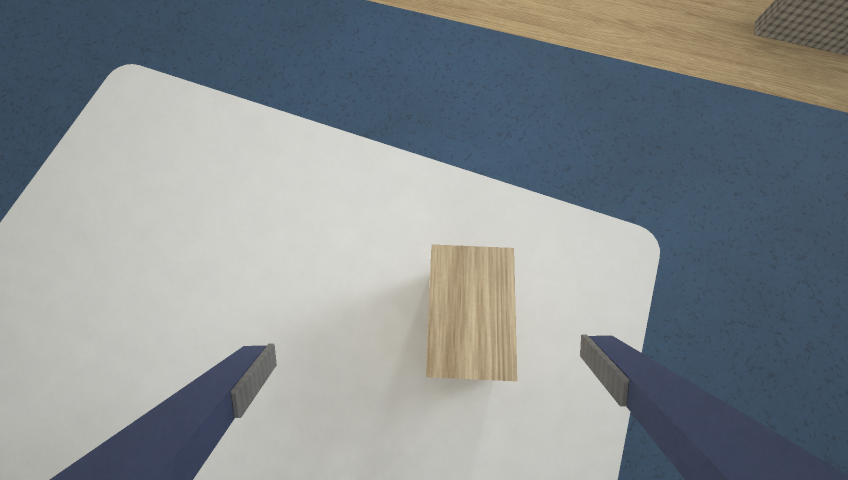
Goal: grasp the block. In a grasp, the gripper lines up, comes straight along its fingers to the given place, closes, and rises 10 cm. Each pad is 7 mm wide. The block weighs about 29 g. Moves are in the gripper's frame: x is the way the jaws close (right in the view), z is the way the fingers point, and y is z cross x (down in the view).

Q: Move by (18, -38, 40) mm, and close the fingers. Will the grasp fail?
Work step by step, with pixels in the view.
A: Open fingertips: (349, 211) and (591, 205)
Their height above the table: 27 mm
Way in: clear.
Between the pads: nothing. They close 5 mm to the side of it.
Answer: Yes.
